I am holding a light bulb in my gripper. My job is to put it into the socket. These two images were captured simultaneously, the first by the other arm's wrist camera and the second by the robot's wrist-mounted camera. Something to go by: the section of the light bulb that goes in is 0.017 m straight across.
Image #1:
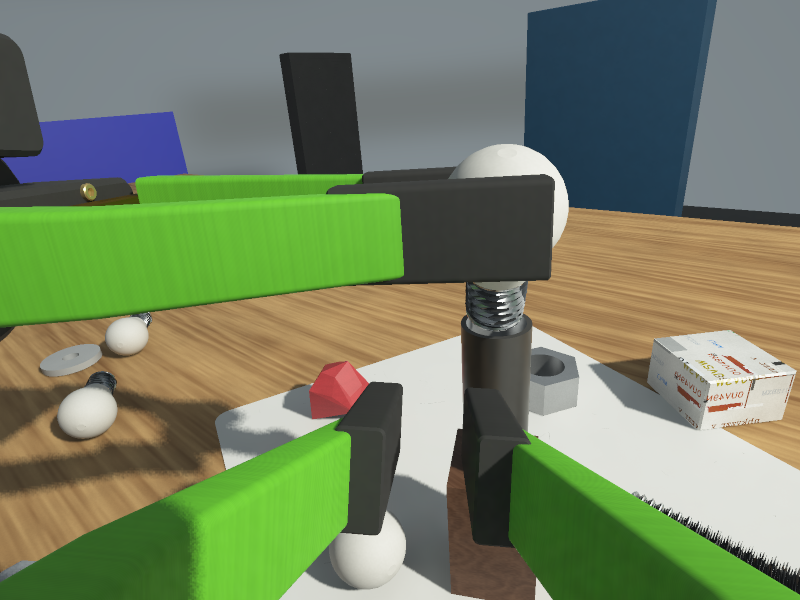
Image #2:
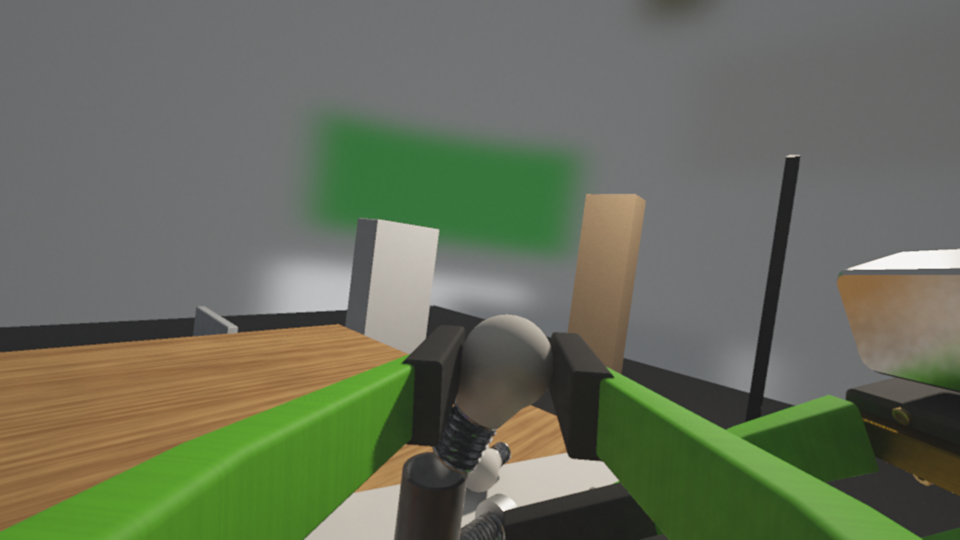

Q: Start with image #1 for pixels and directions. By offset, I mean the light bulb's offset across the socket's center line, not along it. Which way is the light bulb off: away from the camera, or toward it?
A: toward
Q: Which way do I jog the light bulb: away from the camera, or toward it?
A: away
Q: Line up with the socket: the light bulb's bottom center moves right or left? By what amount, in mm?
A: 0.6 mm right
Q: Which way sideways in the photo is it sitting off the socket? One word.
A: left
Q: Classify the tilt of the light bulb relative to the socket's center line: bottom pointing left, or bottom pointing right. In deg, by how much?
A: 3° left
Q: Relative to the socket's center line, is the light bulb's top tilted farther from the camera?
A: No
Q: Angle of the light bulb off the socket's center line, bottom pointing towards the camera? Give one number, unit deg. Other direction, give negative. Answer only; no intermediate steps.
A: -22
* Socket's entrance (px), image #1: (496, 322)
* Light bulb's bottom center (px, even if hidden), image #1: (494, 311)
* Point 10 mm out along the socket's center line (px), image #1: (496, 292)
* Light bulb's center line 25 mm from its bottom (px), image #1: (499, 244)
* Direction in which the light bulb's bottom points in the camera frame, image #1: [0.08, 0.70, 0.71]
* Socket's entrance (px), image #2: (435, 469)
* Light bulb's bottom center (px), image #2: (452, 455)
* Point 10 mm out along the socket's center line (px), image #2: (439, 440)
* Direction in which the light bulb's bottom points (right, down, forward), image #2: [-0.49, 0.87, 0.04]
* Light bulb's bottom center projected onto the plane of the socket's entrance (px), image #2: (450, 474)
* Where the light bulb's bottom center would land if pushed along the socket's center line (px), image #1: (493, 330)
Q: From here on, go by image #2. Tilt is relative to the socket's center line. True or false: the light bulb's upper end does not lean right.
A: false
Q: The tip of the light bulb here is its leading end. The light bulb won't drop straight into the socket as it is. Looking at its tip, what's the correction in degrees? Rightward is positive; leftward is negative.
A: +22°
